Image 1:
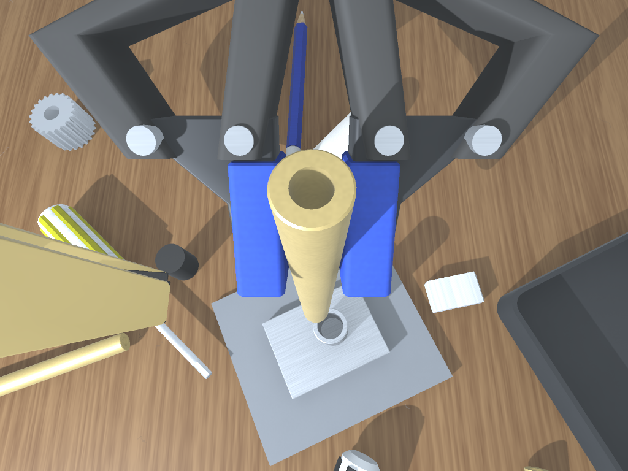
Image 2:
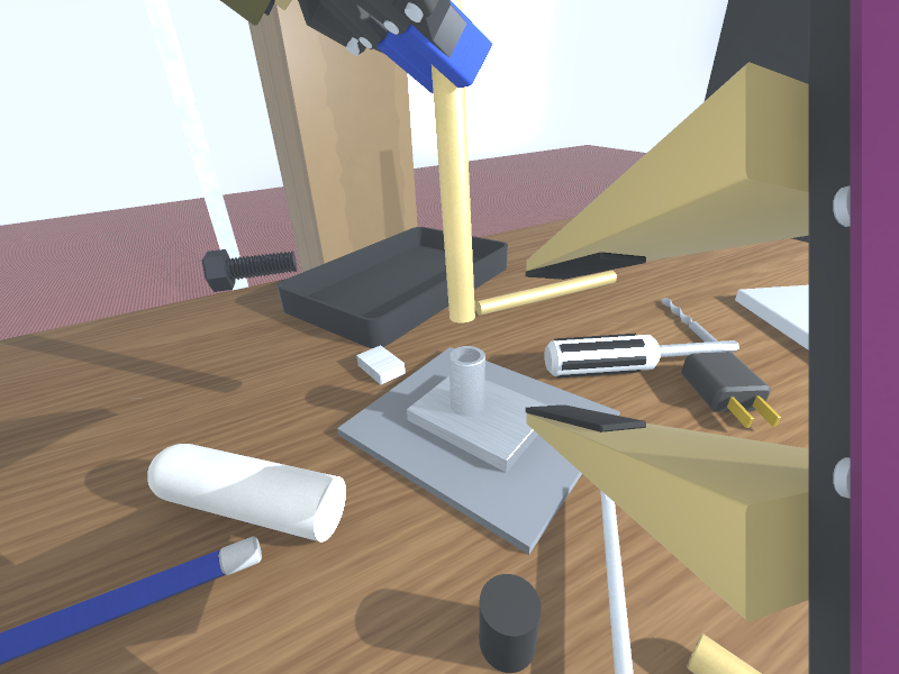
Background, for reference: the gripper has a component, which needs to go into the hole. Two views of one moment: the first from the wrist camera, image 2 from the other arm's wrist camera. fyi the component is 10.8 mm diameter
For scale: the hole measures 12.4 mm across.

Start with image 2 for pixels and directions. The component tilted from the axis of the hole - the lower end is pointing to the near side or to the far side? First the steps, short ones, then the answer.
If it were straight, the component would be seen about 62° from end-on
It's seen about 66° from end-on
Its tail end leans 66 - 62 = 4° to the far side, so its lower end points to the near side
=> Near side
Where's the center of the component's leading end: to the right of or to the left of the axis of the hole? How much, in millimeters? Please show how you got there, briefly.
Lower end at [462, 317], hole at [467, 355]
Gap along the axis ≈ 23.4 mm
Pushed straight in, it lands at [463, 363]
Its miss has a component of 4.1 px left
Scale that way ≈ 2.19 px/mm
Offset = 4.1 / 2.19 = 1.9 mm
=> Left, 1.9 mm
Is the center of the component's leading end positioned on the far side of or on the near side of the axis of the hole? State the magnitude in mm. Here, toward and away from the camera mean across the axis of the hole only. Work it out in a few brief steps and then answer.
Lower end at [462, 317], hole at [467, 355]
Gap along the axis ≈ 23.4 mm
Pushed straight in, it lands at [463, 363]
Its miss has a component of 8.0 px to the near side
Scale that way ≈ 1.21 px/mm
Offset = 8.0 / 1.21 = 6.6 mm
=> Near side, 6.6 mm
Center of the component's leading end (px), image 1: [315, 309]
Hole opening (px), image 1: [330, 325]
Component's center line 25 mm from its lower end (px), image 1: [315, 301]
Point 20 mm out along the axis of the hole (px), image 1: [327, 322]
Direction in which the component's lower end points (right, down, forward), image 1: [0.01, 0.30, 0.95]
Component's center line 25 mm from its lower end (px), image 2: [459, 260]
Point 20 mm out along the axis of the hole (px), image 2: [466, 317]
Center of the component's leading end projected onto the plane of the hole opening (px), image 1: [320, 315]
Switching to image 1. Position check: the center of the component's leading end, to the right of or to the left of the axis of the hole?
Left
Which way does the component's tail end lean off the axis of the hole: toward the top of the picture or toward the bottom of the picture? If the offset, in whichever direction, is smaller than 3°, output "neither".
neither
